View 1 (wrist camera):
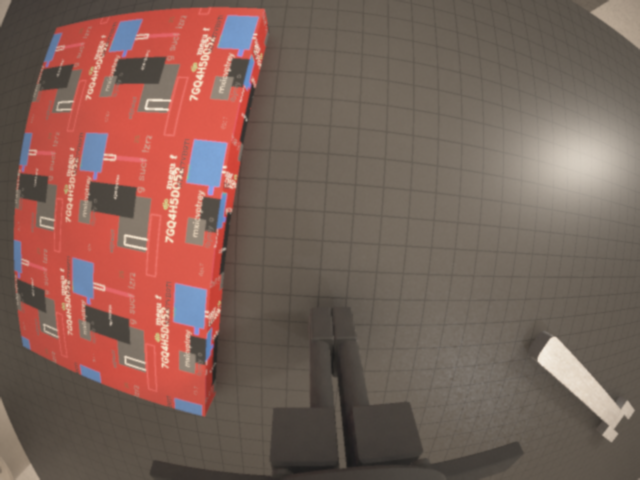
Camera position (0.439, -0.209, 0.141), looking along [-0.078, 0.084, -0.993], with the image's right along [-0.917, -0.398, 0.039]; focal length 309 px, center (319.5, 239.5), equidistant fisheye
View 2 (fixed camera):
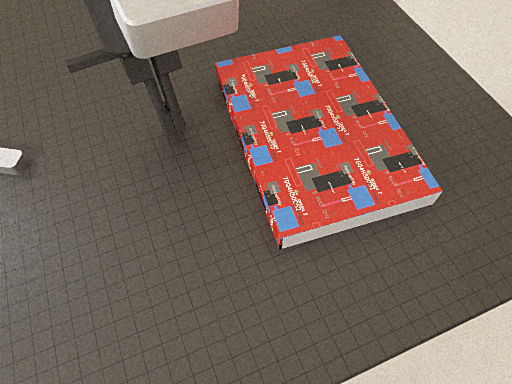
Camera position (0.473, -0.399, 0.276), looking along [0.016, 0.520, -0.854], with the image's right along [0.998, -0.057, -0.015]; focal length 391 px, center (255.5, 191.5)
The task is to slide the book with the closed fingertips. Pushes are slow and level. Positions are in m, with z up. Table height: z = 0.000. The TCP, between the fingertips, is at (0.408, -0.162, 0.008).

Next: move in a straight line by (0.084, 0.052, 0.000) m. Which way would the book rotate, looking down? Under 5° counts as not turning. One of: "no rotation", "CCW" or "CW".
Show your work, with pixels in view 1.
The push goes from (330, 328) to (142, 346).
In view 1, it goes mostly left.
The center of mass is at (105, 200).
The push's line passes below the center of mass.
Pushing left, below the center of mass, turns it clockwise.
Answer: CW

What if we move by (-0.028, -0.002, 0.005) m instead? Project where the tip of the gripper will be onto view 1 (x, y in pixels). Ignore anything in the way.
(387, 348)
